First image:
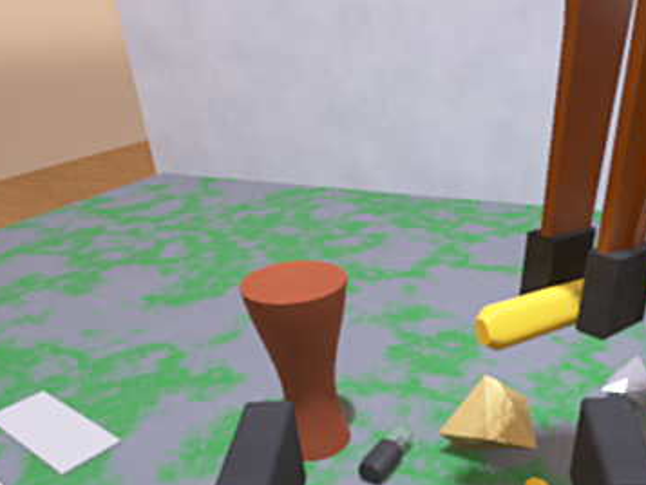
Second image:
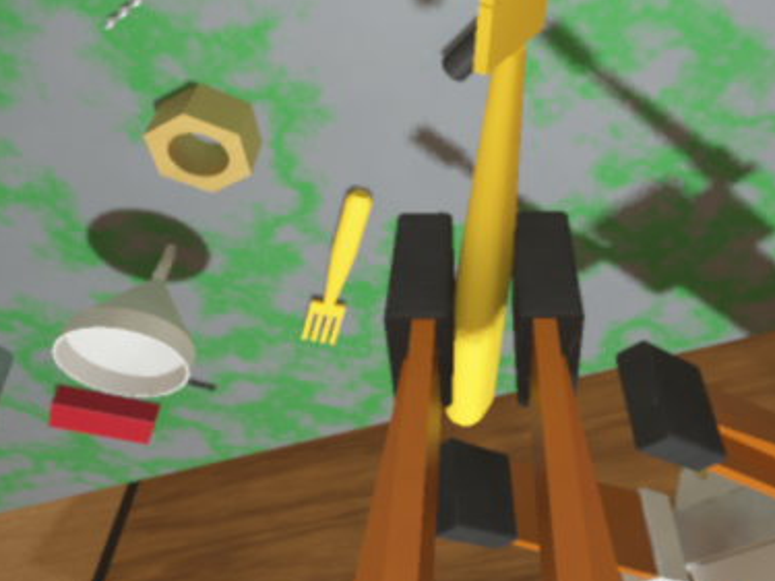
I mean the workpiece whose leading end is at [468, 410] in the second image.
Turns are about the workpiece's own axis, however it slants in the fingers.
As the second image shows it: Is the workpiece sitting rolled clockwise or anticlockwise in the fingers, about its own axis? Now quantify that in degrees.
30.1° clockwise
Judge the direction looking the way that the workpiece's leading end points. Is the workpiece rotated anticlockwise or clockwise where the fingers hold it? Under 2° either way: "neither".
clockwise
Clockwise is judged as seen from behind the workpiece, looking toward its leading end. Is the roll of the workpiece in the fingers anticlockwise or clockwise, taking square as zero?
clockwise
